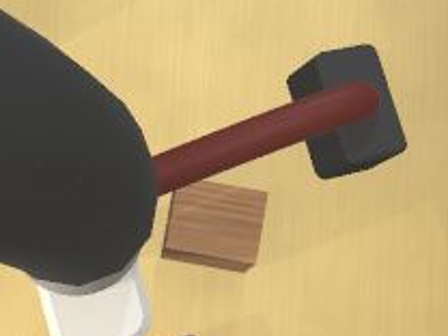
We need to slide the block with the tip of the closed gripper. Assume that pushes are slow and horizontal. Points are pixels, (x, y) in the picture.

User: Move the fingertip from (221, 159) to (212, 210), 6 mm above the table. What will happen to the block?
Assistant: It slides along with almost no turn.

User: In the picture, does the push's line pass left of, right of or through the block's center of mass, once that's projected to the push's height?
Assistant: Through it

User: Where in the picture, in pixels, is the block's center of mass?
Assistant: (212, 226)
